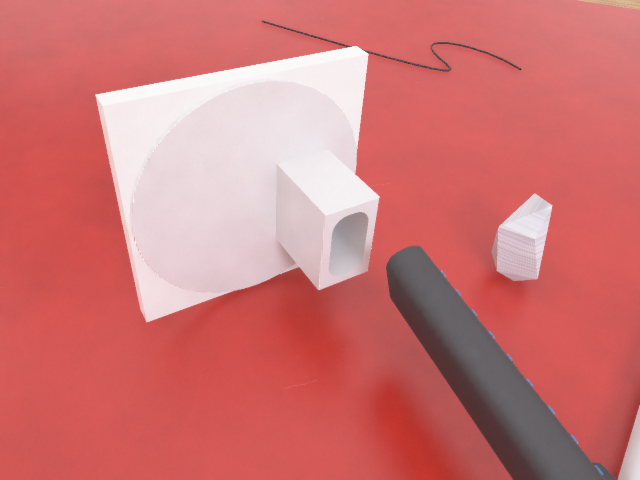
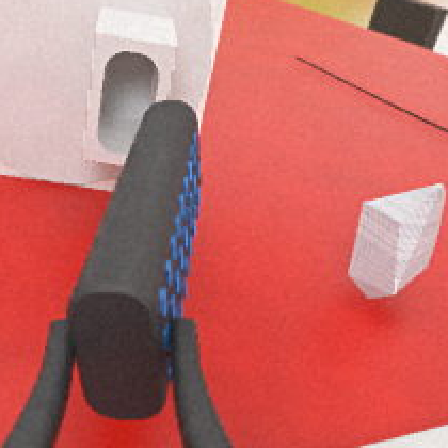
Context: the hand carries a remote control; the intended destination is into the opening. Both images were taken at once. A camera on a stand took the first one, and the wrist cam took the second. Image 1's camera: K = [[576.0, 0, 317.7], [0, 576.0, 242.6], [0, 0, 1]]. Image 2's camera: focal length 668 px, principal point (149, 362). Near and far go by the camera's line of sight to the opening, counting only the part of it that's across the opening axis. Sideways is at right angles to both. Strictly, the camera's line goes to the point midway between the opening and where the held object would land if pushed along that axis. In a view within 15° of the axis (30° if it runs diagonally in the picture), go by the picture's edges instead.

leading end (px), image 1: (405, 273)
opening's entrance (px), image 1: (348, 245)
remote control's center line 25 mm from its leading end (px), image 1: (433, 311)
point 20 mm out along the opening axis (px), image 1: (372, 271)
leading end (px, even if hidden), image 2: (172, 152)
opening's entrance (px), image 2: (127, 105)
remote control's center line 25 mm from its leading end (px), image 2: (165, 180)
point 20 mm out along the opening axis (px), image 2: (126, 123)
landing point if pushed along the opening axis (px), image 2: (170, 130)
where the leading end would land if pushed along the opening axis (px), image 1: (377, 244)
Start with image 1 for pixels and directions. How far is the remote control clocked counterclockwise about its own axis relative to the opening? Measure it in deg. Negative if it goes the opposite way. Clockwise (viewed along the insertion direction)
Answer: +15
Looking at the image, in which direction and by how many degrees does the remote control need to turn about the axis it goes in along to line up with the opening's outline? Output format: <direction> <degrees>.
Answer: clockwise 15
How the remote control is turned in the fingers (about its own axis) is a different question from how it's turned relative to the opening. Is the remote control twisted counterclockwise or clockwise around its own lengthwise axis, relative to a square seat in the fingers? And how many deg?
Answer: 5° counterclockwise
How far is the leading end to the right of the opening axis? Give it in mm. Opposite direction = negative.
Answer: +10.3
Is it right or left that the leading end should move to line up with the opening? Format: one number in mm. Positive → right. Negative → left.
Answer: -10.3
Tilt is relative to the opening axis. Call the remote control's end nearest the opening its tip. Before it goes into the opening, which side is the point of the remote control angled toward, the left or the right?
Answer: It's angled toward the right.
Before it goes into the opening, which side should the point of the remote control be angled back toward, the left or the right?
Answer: It should be angled back toward the left.
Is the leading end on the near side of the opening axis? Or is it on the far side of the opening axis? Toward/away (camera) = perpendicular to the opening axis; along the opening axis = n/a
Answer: far side
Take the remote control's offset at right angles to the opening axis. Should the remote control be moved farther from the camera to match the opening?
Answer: No
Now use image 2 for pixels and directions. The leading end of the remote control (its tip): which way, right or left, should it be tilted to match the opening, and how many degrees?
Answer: Left, 8°
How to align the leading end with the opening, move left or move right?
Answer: left
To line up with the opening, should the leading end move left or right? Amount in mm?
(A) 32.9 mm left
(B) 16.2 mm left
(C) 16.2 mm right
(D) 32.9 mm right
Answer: B
